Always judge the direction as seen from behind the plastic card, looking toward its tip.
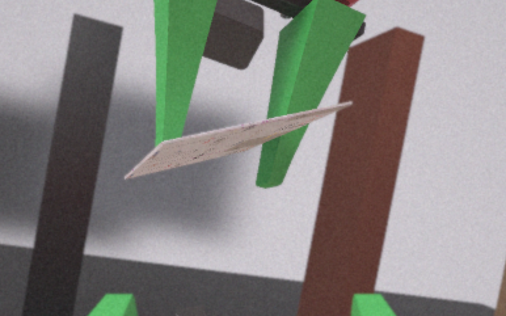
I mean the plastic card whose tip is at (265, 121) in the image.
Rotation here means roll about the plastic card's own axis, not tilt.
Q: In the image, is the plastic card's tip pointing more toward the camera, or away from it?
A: toward
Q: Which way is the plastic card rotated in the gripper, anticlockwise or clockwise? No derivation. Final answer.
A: clockwise
